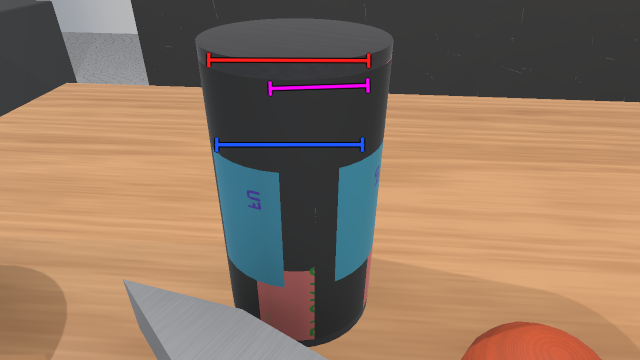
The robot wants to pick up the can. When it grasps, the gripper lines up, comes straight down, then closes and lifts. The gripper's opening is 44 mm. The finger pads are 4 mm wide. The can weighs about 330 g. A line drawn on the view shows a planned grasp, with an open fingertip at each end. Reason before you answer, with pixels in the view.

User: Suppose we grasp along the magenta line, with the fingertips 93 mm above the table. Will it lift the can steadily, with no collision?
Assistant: Open fingertips: (270, 88) and (367, 85)
Way in: a finger hits the can at (265, 20).
Answer: No.
